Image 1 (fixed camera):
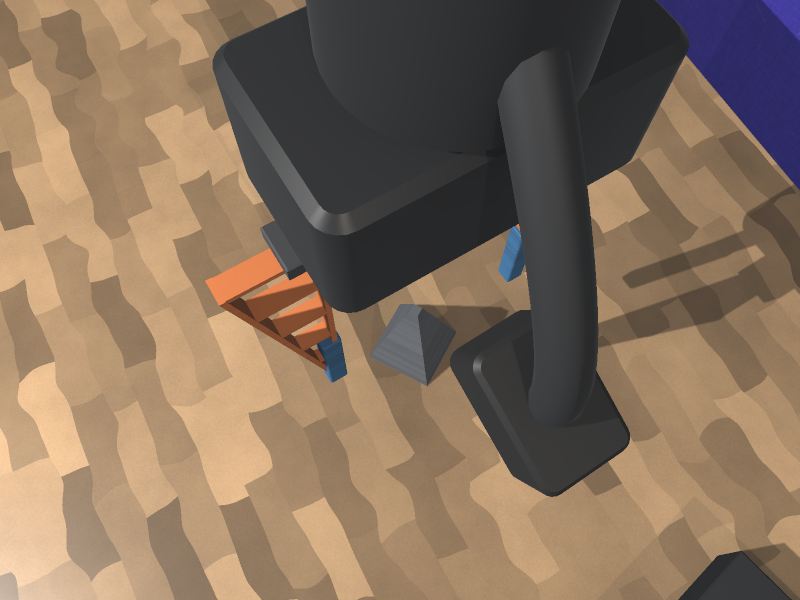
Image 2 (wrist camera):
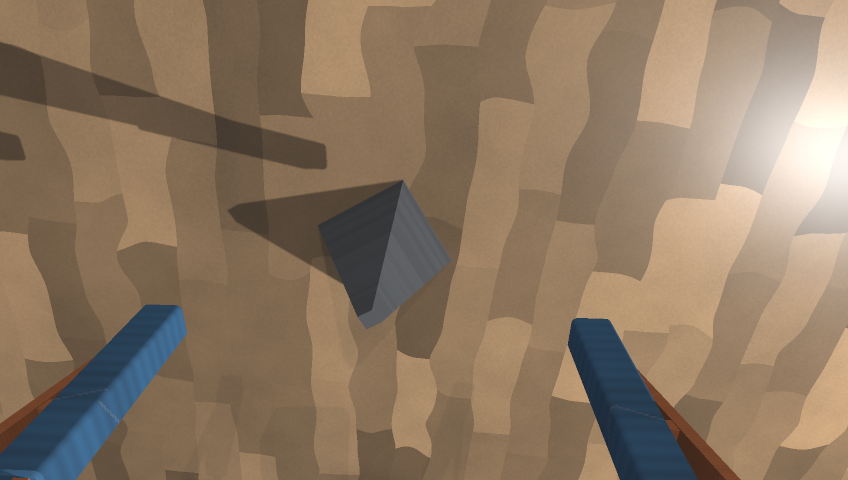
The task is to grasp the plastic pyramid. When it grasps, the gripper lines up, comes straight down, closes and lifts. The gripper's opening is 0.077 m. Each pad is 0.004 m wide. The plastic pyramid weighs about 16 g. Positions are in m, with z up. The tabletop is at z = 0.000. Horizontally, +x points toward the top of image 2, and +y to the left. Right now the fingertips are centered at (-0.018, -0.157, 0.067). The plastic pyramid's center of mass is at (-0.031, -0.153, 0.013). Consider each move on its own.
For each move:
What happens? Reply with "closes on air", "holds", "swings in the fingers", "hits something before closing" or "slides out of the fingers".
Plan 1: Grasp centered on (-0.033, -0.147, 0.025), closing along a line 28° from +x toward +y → holds
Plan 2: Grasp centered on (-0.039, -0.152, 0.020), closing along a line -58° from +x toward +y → holds
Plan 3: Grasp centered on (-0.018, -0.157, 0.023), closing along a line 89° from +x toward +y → slides out of the fingers
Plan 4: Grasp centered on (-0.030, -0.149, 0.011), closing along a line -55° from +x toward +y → holds
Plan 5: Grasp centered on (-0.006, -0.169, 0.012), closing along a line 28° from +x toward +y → closes on air
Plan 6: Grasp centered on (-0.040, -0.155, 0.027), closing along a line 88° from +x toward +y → slides out of the fingers
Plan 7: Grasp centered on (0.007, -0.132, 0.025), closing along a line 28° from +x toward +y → hits something before closing
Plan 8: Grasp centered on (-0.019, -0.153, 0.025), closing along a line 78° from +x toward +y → slides out of the fingers
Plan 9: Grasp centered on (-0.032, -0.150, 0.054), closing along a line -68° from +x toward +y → closes on air
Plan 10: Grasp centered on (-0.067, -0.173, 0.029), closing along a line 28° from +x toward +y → hits something before closing
